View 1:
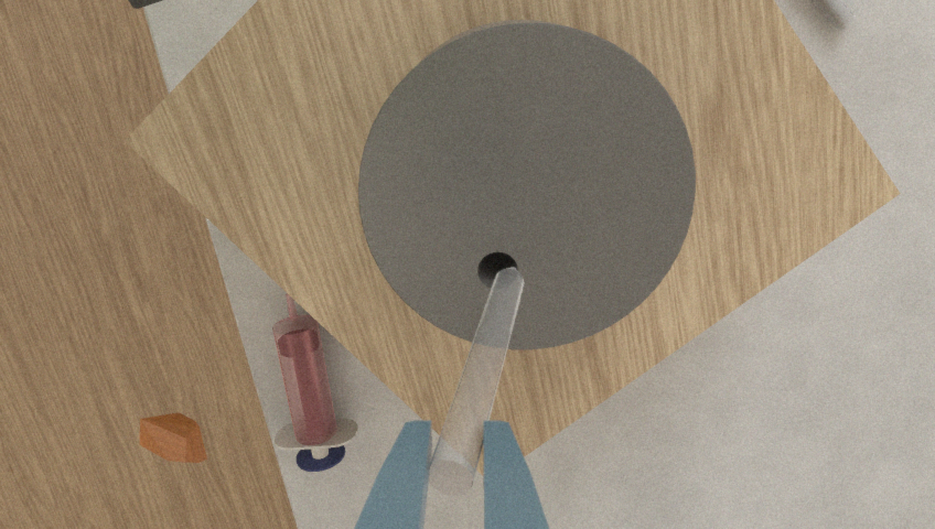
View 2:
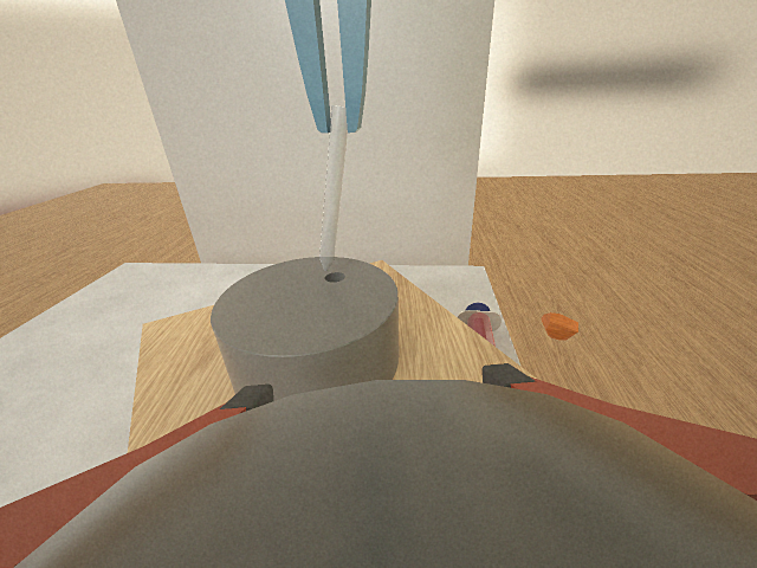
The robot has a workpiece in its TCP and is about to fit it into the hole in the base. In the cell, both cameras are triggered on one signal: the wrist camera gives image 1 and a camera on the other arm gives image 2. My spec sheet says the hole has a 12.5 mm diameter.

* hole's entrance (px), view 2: (335, 277)
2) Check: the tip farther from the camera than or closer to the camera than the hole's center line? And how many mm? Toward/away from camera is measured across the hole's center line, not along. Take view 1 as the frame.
closer, 2.0 mm
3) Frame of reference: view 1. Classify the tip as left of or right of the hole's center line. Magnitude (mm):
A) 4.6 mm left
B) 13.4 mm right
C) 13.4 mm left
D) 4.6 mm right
D
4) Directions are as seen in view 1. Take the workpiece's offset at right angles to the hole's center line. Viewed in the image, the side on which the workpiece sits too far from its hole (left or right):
Right
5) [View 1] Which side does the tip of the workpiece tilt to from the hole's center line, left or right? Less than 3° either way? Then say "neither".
right
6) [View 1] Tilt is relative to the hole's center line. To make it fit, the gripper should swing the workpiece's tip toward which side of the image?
Left
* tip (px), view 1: (512, 270)
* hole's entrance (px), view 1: (497, 270)
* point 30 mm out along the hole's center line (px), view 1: (500, 313)
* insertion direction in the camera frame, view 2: [0.04, 0.87, 0.49]
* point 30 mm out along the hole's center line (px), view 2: (329, 230)
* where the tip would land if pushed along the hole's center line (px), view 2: (326, 278)
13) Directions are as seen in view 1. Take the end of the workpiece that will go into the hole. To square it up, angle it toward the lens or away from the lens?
Away from the lens
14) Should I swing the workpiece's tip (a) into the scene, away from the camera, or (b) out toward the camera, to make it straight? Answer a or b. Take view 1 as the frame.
a
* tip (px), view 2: (325, 270)
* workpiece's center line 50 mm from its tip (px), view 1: (484, 364)
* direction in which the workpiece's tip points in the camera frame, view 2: [-0.15, 0.88, 0.46]
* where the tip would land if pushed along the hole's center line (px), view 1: (511, 263)
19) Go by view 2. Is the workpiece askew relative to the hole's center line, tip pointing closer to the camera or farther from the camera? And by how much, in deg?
0°
